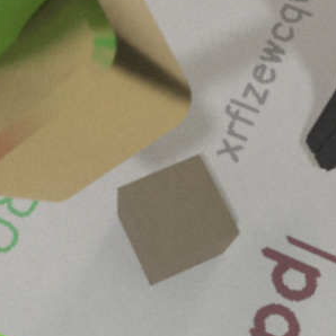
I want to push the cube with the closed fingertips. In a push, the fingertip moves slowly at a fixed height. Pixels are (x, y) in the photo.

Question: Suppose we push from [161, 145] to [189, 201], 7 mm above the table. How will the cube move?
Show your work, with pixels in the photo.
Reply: In the photo, it goes mostly down.
The center of mass is at [173, 223]. Projected to the push's height, it's at [171, 229].
The push's line passes right of the center of mass.
Pushing down, right of the center of mass, turns it clockwise.
Answer: It slides, and turns clockwise by about 15° (seen from above).
